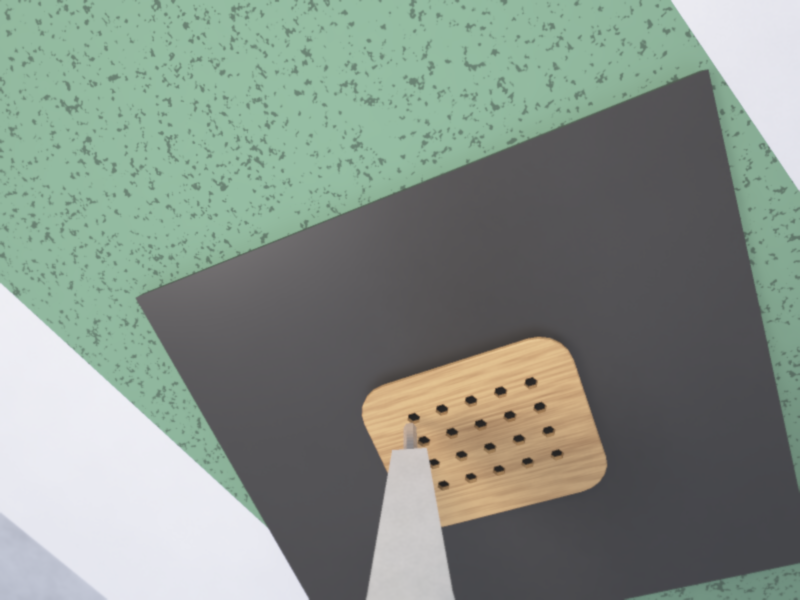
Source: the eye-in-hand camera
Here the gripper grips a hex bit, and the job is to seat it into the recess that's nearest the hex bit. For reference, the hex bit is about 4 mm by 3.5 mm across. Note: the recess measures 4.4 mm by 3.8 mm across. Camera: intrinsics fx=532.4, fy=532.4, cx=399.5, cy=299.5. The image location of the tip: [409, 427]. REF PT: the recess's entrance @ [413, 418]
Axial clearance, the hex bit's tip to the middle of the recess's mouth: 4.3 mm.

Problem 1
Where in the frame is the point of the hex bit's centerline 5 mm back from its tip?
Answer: [410, 438]

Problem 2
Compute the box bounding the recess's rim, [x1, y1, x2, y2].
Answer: [407, 412, 420, 424]

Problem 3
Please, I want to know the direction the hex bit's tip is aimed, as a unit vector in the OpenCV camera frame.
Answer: [0.00, -0.46, 0.89]

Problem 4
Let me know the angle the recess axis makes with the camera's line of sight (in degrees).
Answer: 32.1

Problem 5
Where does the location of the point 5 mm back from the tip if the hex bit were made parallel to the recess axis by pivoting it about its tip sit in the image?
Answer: [408, 436]

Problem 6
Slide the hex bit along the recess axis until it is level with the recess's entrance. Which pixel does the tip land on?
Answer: [411, 419]

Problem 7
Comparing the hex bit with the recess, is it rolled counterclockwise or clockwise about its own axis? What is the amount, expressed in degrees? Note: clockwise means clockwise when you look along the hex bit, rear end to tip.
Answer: 17.5 deg clockwise

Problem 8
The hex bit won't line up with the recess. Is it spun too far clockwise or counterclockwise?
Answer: It's spun 17.5° too far clockwise.

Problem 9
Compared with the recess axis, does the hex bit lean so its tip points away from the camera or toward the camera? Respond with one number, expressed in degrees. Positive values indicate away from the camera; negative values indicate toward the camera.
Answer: -7.2

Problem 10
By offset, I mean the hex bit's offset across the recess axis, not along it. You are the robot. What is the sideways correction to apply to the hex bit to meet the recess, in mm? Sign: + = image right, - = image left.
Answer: +0.8 mm

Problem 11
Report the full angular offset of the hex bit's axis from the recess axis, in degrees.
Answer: 9.5
